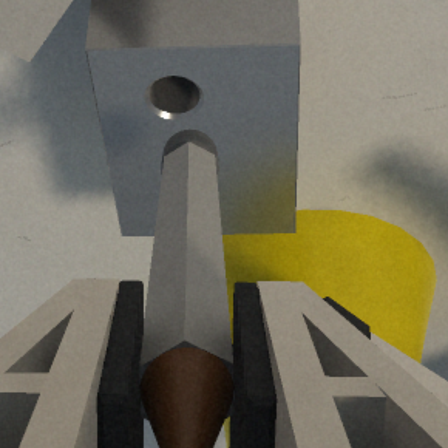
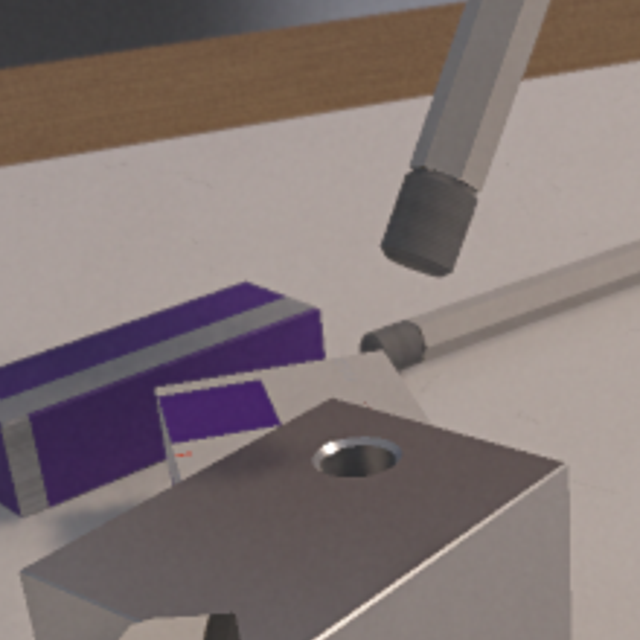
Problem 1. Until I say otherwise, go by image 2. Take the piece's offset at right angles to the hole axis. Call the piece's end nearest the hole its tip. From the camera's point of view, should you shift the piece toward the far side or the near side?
The near side

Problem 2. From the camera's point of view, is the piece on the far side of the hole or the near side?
The far side

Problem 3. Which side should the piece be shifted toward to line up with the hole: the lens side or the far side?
the lens side

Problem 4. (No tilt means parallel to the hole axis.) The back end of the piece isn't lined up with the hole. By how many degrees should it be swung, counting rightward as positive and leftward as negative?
-24.5°

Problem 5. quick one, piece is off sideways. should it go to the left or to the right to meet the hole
to the left

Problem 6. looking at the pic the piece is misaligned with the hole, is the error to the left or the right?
to the right

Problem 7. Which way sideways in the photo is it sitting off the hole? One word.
right

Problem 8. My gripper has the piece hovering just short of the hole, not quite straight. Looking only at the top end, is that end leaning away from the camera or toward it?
Away from the camera.
